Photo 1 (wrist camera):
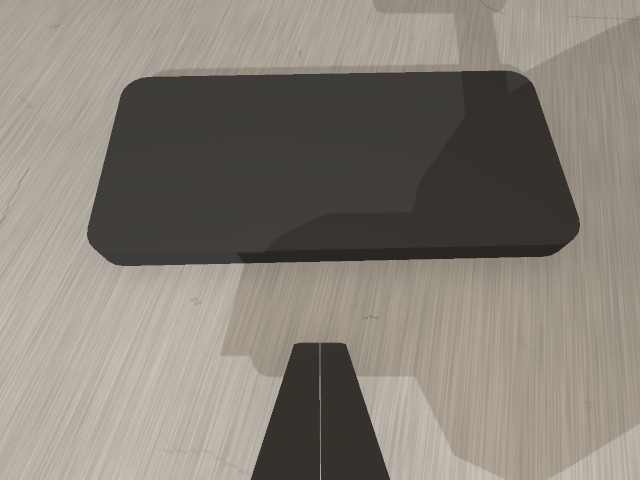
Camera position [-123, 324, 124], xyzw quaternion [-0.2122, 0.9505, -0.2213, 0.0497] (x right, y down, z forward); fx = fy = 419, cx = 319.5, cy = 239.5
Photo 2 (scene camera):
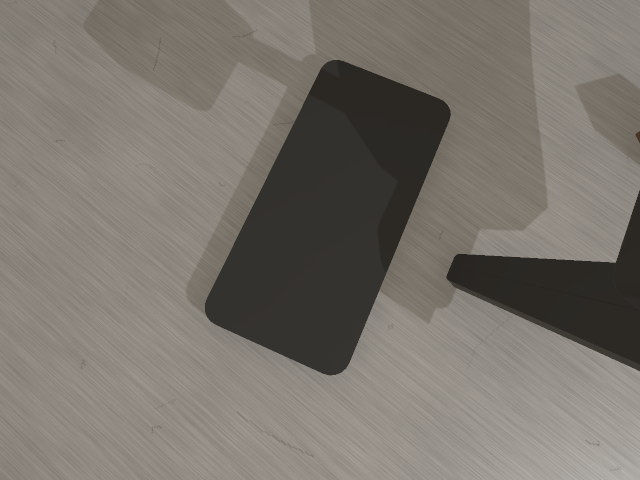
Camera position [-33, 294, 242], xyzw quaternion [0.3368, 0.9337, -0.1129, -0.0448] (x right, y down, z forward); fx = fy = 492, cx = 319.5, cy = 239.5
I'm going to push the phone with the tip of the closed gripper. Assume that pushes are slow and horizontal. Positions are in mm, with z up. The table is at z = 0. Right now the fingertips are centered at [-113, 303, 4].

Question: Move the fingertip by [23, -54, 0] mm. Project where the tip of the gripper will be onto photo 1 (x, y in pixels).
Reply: [327, 178]

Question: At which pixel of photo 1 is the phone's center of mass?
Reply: [331, 159]

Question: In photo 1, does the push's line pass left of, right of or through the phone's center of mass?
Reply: Through it

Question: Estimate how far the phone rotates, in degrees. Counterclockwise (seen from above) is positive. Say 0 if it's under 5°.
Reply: 0

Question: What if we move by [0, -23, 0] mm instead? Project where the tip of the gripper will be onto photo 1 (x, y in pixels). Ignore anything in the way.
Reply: [353, 283]
